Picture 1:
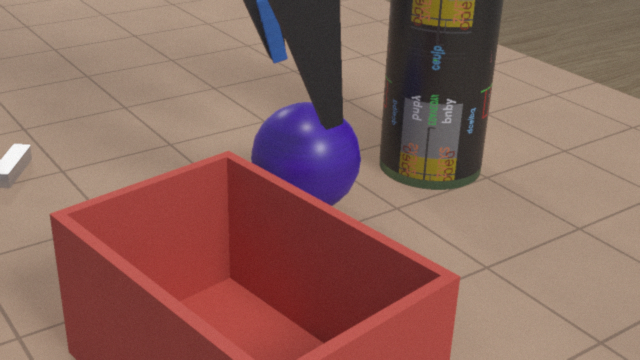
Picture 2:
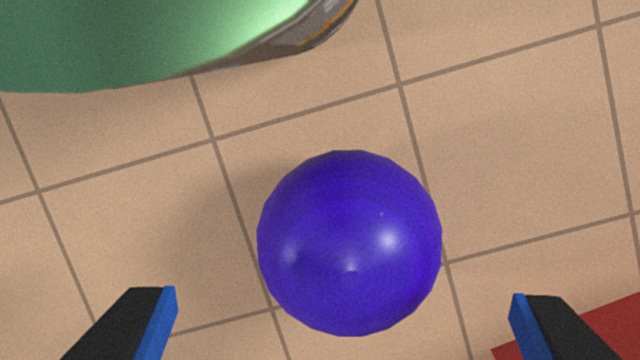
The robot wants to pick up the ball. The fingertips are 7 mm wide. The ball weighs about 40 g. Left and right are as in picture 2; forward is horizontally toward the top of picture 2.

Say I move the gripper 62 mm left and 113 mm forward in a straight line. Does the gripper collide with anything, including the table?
Yes
